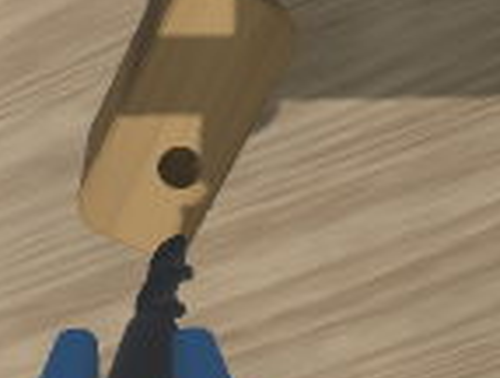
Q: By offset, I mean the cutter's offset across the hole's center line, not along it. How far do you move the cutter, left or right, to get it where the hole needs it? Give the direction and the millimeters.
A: 2.2 mm right

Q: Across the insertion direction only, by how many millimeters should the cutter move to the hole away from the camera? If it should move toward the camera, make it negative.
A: -14.7 mm

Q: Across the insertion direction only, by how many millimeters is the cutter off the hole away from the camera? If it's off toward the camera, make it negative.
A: +14.7 mm

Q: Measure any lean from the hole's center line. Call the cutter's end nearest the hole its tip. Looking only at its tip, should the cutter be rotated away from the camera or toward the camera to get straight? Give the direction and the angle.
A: Toward the camera, 9.0°

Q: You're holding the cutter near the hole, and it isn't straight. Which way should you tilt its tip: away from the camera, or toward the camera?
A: toward

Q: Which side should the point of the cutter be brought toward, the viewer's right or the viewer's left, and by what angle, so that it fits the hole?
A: The viewer's left, 5.3°
